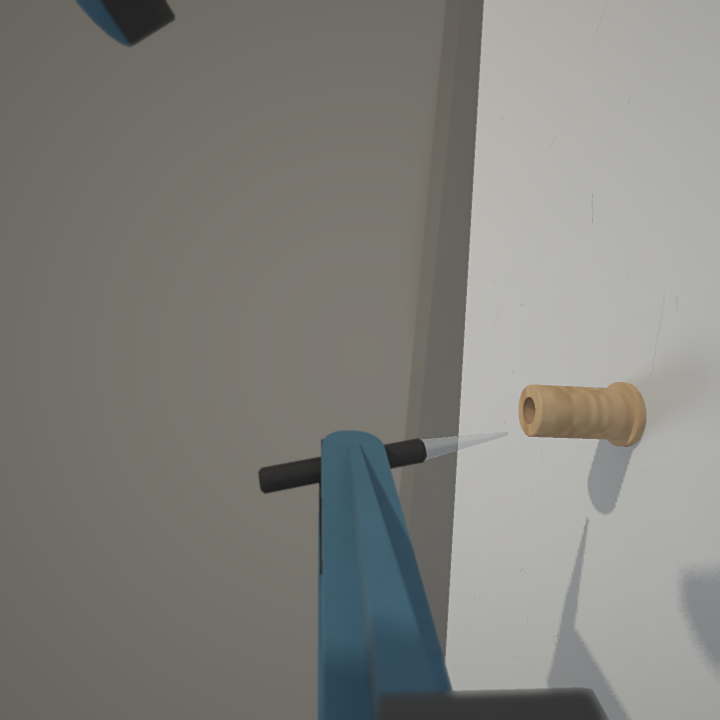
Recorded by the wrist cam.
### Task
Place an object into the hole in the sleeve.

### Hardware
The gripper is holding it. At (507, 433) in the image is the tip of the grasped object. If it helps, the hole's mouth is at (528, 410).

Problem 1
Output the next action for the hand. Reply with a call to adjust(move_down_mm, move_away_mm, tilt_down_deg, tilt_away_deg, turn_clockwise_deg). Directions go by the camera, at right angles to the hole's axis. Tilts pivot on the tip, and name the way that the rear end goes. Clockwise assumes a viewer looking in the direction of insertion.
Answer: adjust(-7.4, -6.3, -12, 3, 0)
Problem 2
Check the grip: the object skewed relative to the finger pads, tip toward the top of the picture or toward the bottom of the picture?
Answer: up
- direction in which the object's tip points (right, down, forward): [0.97, -0.15, 0.19]
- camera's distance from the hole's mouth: 15.8 cm
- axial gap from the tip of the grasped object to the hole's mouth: 4 mm
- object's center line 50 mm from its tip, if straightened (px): (349, 428)
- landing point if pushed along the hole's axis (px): (520, 433)
